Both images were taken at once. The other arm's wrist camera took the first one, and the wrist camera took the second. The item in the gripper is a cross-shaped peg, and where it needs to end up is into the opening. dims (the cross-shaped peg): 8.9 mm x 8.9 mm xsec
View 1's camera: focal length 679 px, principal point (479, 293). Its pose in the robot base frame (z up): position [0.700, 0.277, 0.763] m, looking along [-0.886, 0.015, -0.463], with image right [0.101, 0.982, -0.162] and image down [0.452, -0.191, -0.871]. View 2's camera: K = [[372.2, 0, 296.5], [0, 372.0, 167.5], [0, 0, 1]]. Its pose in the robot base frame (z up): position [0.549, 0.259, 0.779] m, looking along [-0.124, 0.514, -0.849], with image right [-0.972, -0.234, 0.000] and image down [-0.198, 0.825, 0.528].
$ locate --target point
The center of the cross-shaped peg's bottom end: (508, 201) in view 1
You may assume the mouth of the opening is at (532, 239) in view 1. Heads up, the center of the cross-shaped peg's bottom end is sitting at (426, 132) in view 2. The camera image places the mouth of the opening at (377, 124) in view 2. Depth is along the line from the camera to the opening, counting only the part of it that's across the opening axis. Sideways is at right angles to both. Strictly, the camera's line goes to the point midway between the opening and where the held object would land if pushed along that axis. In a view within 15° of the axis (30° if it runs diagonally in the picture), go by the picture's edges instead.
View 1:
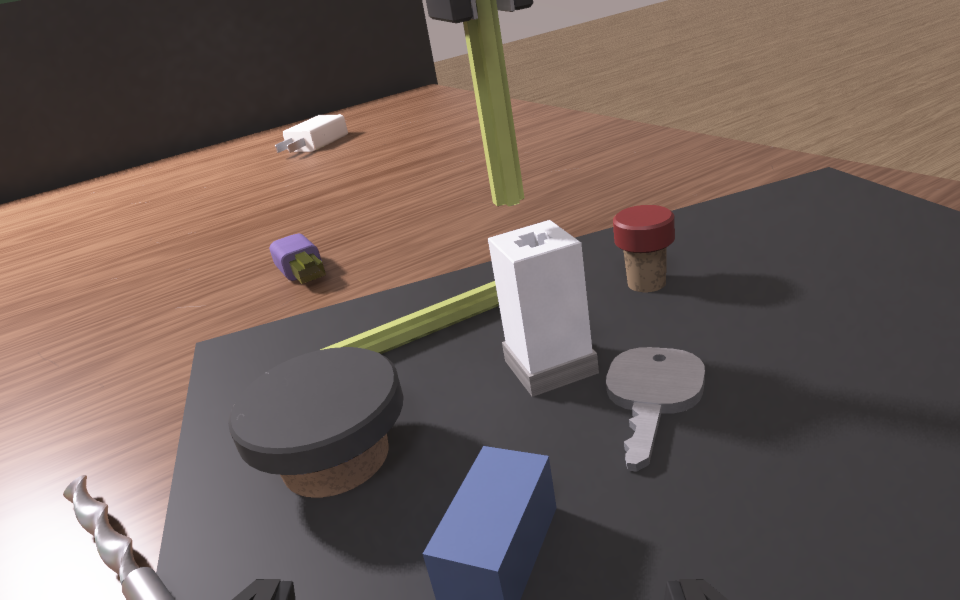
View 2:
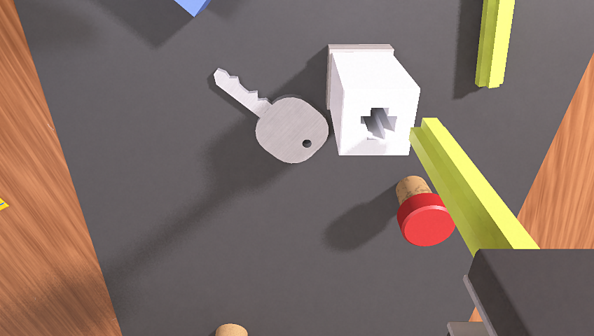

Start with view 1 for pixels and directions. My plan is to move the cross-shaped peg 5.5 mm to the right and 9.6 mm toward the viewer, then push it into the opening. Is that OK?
Yes. It's already straight, so go ahead.
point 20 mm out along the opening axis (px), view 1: (523, 175)
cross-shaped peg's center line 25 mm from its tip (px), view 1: (496, 119)
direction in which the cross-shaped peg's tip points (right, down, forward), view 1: [0.16, 0.87, 0.46]
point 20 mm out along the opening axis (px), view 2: (393, 159)
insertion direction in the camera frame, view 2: [0.00, -0.53, 0.85]
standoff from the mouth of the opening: 9.4 mm
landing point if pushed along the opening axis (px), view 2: (416, 118)
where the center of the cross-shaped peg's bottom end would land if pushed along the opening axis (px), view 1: (513, 229)
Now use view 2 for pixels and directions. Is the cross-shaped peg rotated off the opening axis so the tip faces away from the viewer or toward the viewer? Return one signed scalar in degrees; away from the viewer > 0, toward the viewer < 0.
0
